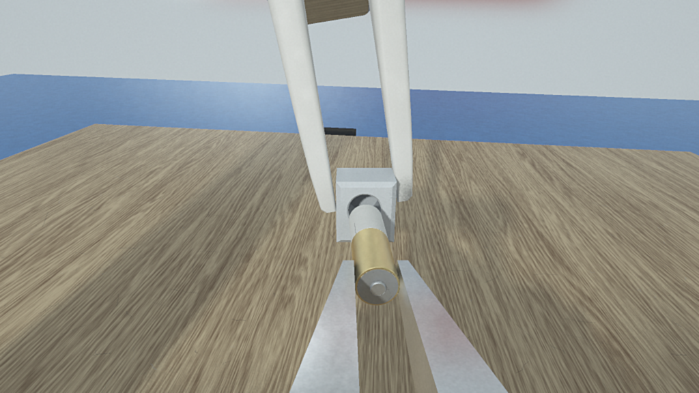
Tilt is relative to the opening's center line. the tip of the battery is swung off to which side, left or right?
left
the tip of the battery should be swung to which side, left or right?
right
